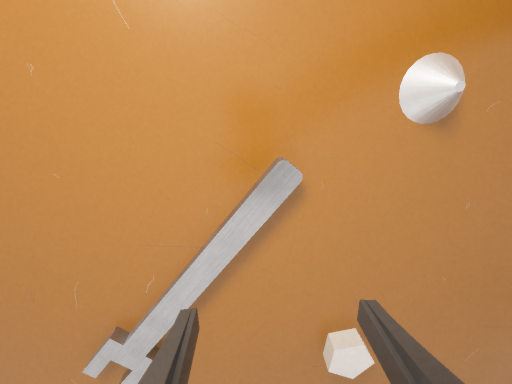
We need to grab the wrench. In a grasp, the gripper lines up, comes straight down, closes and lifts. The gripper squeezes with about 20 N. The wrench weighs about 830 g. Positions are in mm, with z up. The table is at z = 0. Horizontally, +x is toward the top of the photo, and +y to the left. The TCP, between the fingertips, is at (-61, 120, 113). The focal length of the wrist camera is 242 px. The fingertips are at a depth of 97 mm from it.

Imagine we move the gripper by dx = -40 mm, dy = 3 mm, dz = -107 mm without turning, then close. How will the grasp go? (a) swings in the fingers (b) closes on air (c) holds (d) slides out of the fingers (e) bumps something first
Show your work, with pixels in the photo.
Open fingertips: (221, 253) and (295, 250)
Their height above the table: 6 mm
Way in: a finger hits the wrench at (220, 254).
Answer: e

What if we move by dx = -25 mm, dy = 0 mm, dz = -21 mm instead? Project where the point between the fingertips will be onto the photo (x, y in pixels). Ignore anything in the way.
(273, 319)

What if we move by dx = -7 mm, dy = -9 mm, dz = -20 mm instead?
(290, 292)

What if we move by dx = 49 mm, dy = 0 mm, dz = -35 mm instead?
(272, 172)

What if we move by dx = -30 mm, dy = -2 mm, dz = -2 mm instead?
(281, 362)

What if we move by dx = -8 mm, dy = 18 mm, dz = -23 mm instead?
(235, 290)

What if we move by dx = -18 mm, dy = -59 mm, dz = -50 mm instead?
(361, 270)

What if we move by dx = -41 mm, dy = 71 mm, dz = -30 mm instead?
(144, 332)

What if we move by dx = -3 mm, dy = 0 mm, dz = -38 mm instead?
(270, 263)
